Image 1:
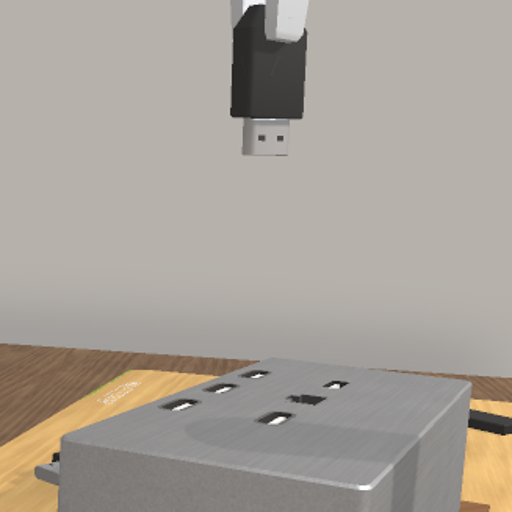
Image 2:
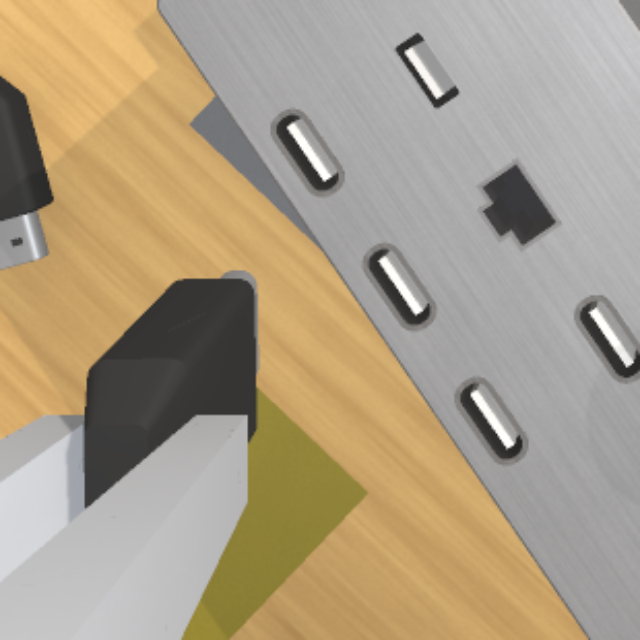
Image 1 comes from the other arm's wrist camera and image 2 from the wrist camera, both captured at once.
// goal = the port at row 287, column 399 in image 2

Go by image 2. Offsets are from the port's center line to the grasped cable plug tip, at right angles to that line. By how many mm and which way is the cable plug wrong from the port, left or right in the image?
5.4 mm left

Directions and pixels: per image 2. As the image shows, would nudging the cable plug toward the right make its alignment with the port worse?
No

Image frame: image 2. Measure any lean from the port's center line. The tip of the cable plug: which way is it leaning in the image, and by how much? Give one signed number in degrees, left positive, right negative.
3°

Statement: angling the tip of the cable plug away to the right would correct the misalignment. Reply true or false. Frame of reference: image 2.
true

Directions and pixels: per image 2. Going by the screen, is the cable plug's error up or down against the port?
The error is up on the screen.

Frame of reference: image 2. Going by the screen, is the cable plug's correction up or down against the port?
The correction is down on the screen.

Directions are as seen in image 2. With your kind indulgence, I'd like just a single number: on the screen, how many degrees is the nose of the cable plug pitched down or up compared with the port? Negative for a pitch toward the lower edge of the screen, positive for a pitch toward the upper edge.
+4°

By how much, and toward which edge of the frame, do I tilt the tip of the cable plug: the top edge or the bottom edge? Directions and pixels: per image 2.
4° toward the bottom edge

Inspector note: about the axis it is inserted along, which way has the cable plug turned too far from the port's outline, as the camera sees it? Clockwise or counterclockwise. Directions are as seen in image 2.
clockwise

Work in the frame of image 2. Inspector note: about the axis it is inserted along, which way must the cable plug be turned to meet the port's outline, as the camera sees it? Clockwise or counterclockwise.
counterclockwise
